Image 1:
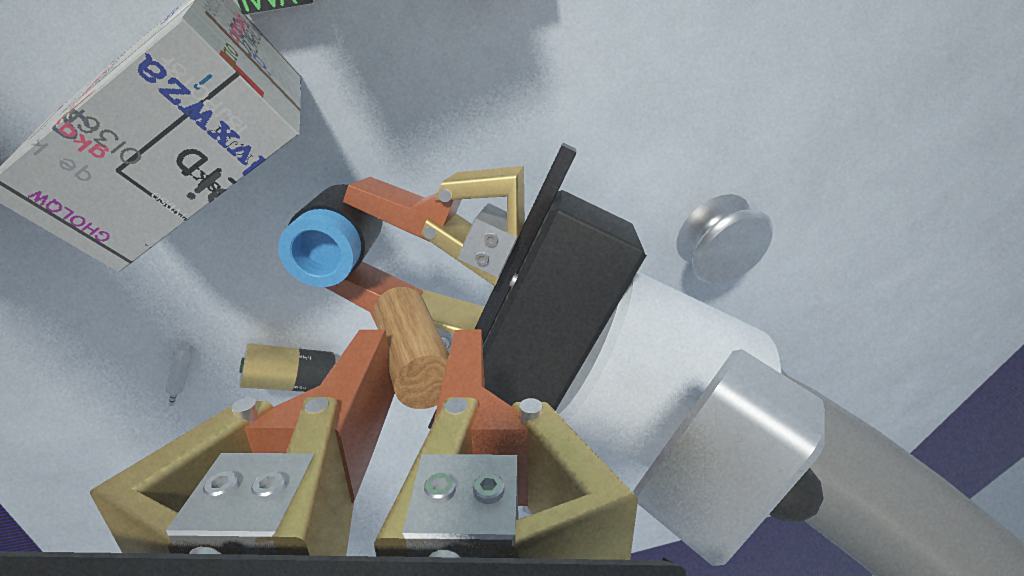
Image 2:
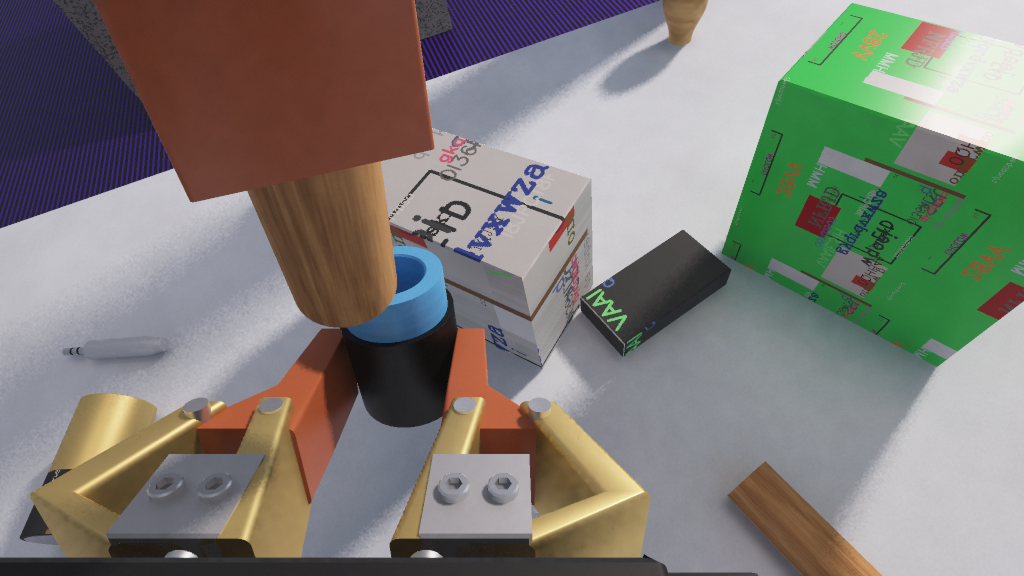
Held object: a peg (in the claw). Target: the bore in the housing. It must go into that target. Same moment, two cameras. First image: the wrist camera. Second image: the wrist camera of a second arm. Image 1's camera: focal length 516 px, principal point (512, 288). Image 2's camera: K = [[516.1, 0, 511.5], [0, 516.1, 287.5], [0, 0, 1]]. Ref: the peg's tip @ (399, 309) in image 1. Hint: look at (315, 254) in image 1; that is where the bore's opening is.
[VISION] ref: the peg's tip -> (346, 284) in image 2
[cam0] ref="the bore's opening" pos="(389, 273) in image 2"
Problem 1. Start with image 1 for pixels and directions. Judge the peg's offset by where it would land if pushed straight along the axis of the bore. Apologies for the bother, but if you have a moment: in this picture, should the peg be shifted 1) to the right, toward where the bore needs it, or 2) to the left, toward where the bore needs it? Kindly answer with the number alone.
2

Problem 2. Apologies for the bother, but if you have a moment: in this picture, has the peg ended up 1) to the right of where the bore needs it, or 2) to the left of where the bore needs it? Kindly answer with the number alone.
1

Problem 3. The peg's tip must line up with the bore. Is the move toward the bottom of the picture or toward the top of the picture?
Up

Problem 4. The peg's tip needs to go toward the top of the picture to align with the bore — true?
Yes

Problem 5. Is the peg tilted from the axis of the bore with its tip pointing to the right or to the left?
Left

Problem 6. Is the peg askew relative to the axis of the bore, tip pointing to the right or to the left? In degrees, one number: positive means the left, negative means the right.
20

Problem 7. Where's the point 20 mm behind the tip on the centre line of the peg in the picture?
(411, 340)

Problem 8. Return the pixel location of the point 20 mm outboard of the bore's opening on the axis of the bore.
(294, 278)

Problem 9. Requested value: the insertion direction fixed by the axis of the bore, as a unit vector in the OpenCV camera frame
[0.00, -0.44, 0.90]

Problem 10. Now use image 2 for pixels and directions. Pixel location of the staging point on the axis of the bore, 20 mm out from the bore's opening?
(372, 198)

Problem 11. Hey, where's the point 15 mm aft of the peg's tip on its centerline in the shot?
(329, 223)

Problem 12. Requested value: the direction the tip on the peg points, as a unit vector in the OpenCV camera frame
[-0.10, 0.58, 0.81]

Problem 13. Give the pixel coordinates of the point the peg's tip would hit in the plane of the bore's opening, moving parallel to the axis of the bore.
(371, 374)

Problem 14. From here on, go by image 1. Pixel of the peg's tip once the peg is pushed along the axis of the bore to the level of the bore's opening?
(411, 282)
